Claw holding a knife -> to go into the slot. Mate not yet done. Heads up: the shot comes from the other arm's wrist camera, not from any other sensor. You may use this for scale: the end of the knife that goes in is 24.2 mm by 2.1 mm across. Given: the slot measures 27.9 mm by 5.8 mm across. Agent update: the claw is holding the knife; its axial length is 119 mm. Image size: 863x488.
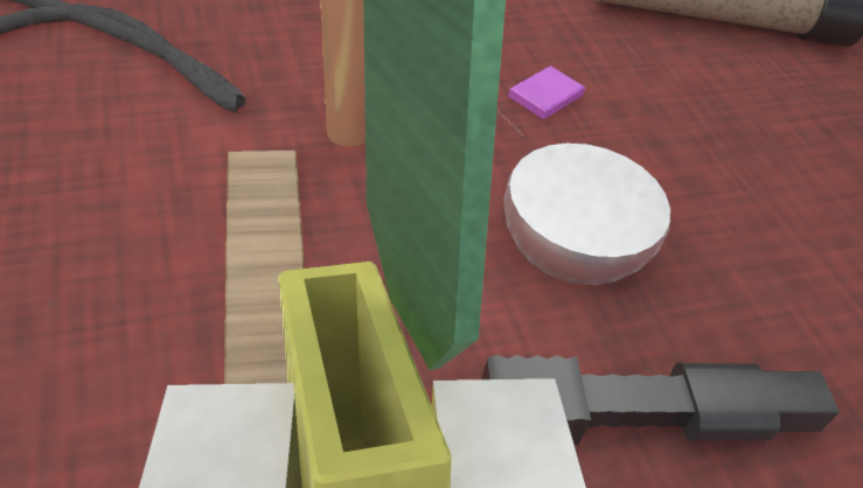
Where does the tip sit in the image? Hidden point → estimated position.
(413, 331)
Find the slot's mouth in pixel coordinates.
(350, 347)
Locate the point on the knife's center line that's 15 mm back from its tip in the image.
(416, 195)
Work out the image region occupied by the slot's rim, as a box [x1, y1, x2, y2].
[303, 272, 414, 452]
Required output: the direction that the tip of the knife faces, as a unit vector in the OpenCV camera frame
[-0.02, 0.85, 0.53]
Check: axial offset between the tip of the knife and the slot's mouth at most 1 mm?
yes
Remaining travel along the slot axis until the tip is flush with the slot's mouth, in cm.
0.08 cm
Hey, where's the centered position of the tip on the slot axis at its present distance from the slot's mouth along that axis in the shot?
(350, 341)
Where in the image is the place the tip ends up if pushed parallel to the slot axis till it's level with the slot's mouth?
(413, 338)
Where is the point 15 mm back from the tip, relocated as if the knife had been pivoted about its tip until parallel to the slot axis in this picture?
(414, 190)
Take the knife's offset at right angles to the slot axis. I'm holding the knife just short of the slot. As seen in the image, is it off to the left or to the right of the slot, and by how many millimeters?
To the right, 6.1 mm
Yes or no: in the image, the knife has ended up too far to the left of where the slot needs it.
No
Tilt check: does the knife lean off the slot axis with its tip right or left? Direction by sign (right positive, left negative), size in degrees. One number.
-1
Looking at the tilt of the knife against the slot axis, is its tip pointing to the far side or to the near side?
far side
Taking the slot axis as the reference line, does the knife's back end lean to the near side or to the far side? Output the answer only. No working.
near side
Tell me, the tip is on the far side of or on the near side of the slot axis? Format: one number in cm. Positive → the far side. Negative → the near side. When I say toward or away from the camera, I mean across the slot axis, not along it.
0.14
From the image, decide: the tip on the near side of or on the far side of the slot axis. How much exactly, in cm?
0.14 cm to the far side
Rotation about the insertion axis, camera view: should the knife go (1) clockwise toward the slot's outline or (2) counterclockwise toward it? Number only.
1
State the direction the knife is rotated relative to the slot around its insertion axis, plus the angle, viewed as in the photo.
counterclockwise, 6°
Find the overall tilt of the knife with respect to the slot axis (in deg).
4
